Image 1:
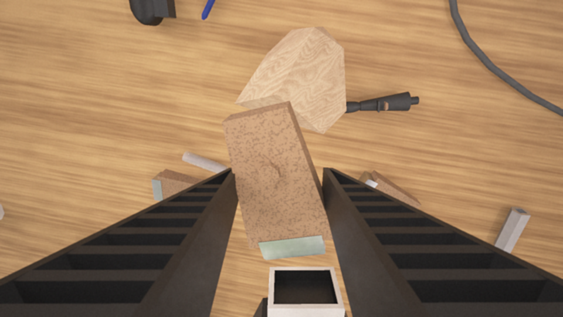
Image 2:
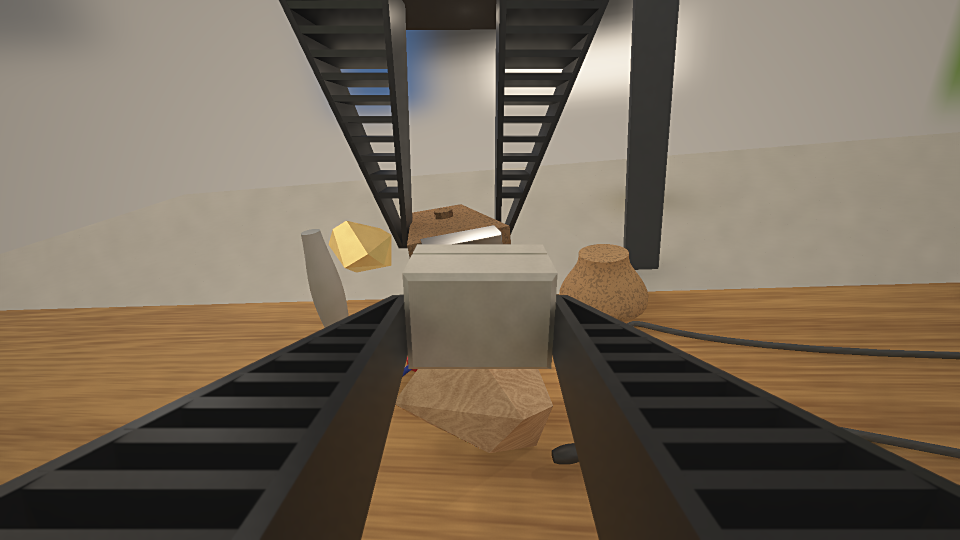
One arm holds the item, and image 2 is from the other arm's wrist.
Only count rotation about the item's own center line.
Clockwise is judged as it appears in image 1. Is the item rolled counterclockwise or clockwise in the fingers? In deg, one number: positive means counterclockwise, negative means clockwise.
-7

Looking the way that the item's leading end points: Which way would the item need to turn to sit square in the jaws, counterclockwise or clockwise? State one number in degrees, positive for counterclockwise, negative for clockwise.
7

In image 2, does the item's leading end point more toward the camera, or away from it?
toward

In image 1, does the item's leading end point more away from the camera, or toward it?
away

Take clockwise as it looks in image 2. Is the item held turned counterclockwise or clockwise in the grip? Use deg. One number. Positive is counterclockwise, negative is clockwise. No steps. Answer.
7
